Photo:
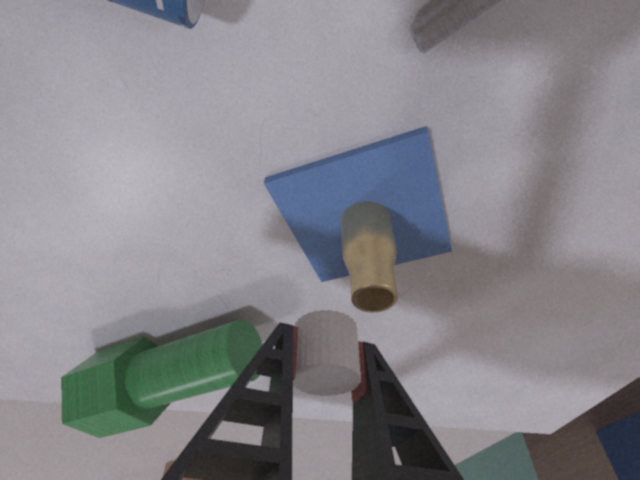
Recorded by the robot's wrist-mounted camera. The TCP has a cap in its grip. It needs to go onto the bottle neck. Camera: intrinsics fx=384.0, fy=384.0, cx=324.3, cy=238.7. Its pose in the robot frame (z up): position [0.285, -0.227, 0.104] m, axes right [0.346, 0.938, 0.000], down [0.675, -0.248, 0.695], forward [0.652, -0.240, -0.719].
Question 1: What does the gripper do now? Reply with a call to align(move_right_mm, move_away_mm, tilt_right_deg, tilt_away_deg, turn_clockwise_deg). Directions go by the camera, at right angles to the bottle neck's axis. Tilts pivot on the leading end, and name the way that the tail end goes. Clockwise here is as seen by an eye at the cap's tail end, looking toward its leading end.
align(15.4, -5.1, 0, 0, 0)
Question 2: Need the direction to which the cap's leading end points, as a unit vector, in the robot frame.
[0.00, 0.00, -1.00]
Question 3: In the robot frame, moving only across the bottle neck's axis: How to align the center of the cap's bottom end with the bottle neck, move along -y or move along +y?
+y
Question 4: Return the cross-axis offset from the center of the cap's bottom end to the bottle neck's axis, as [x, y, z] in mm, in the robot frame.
[-0.7, 16.2, 0.0]
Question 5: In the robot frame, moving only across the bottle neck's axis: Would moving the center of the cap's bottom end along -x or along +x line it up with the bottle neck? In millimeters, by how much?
-x, 1 mm
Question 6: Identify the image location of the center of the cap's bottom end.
[325, 328]
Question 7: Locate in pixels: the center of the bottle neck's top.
[374, 299]
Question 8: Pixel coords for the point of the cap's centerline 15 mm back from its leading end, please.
[325, 375]
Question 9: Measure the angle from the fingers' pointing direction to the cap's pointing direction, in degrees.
0.1°
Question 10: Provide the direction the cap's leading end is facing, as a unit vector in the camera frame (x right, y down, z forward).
[0.00, -0.69, 0.72]
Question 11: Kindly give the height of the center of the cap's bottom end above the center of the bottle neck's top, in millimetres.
6 mm
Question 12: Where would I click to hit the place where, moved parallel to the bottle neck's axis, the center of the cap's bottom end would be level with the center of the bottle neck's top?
[325, 311]
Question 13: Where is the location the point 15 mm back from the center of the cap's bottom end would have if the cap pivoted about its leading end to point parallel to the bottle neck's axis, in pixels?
[325, 375]
